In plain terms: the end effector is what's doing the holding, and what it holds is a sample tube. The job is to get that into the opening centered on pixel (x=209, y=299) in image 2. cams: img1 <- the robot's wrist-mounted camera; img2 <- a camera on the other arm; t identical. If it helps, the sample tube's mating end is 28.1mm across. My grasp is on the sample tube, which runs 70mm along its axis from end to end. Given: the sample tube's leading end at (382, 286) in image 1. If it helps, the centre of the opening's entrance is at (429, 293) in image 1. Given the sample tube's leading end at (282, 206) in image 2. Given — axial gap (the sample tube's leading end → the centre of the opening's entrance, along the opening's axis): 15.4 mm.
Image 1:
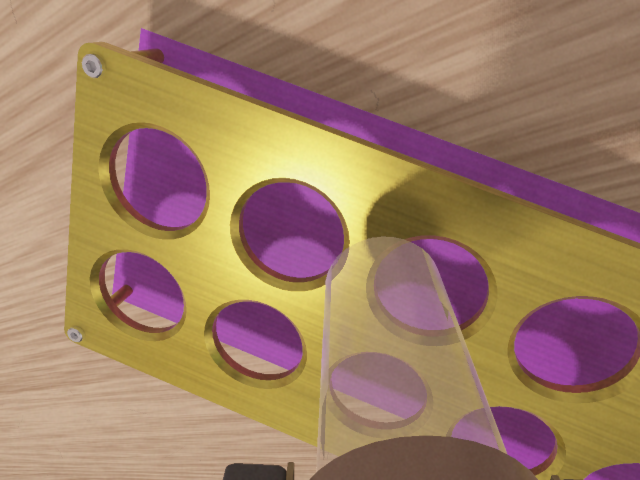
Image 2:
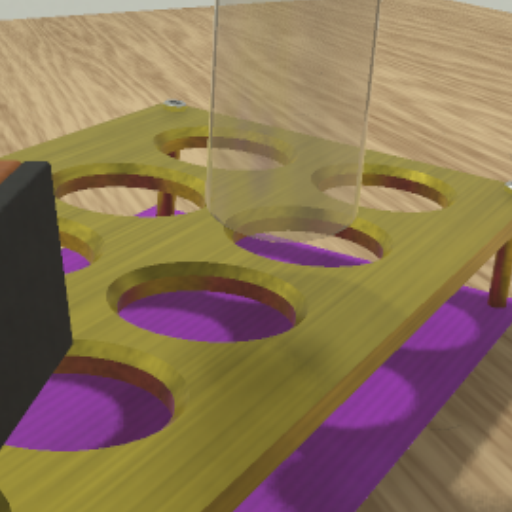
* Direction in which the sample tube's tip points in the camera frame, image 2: [-0.14, 0.87, 0.47]
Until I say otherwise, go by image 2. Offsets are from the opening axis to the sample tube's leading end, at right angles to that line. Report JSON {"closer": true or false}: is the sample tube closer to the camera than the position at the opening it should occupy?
{"closer": false}
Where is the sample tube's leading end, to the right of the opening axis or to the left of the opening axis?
Right
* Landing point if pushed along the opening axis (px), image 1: (388, 257)
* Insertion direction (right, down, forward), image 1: [0.23, -0.42, 0.88]
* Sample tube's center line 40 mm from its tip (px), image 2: (298, 5)
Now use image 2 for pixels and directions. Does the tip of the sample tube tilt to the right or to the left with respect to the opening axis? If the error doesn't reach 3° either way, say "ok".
ok
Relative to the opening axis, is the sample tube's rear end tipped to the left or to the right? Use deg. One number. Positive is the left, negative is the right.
+2
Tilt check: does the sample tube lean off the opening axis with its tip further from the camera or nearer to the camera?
Further
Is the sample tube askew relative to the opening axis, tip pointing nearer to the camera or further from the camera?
Further
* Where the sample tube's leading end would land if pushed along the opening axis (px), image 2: (273, 282)
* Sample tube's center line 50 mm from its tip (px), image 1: (408, 457)
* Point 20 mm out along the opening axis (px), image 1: (426, 336)
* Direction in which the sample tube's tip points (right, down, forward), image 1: [0.04, -0.44, 0.90]
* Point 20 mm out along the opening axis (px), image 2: (219, 194)
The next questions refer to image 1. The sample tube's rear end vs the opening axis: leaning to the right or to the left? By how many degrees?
Right, 11°
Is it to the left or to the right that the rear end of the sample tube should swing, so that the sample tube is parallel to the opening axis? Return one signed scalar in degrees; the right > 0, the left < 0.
-11
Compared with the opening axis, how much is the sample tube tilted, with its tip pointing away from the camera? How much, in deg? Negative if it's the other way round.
0
